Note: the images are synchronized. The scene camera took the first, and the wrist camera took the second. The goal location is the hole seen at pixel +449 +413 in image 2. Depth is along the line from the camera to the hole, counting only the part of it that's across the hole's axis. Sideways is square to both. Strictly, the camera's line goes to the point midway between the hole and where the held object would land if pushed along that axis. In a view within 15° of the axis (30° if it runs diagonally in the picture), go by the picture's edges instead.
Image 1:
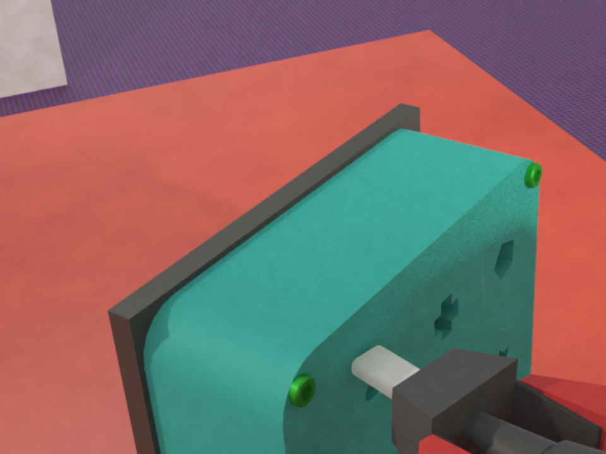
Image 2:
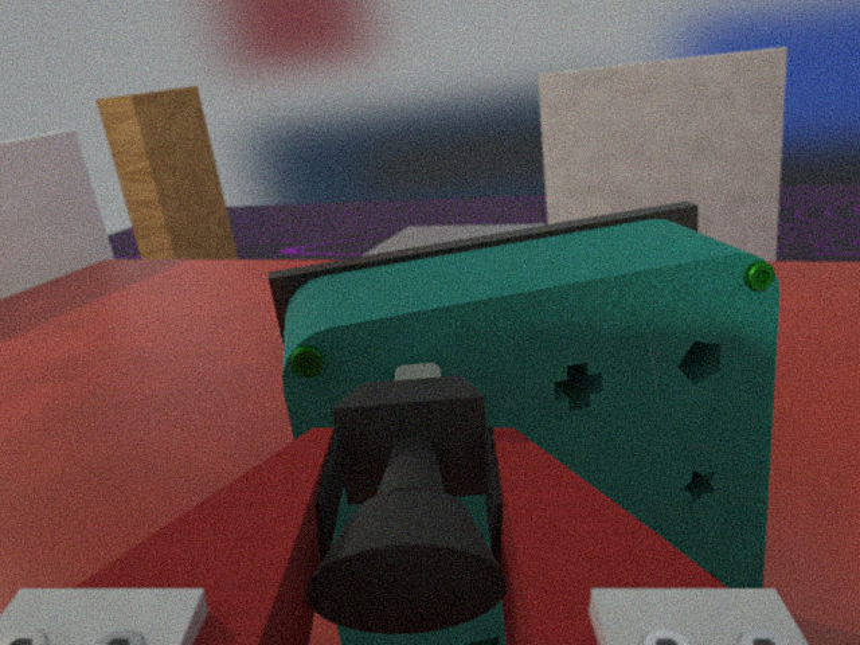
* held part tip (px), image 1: [366, 359]
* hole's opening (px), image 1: [379, 385]
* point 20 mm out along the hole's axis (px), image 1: [465, 420]
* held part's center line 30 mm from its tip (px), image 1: [486, 434]
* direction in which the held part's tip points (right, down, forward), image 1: [-0.67, -0.37, 0.64]
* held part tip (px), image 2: [417, 372]
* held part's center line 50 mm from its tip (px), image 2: [407, 555]
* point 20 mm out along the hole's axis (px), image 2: [472, 466]
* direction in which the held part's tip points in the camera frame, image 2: [0.00, -0.39, 0.92]
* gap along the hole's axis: 0.9 mm
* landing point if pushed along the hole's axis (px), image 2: [417, 370]
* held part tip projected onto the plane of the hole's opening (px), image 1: [362, 357]
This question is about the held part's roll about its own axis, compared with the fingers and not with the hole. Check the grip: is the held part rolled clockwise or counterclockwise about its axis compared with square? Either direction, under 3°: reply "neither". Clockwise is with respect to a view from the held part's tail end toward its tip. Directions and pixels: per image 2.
counterclockwise
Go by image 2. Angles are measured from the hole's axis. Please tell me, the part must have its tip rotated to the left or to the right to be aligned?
To the left.
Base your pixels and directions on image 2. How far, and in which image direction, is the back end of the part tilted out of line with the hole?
11° to the left
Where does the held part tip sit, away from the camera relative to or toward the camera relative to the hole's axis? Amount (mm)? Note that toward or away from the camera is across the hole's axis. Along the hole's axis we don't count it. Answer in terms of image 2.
toward, 11.6 mm
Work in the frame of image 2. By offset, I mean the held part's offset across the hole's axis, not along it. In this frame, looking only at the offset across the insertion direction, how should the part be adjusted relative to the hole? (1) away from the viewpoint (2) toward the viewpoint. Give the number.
1
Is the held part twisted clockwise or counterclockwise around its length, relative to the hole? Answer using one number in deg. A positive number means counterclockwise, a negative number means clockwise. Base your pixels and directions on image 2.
-2
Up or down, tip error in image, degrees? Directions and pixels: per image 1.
Up 9°
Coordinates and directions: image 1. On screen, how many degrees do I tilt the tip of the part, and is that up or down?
9°, down
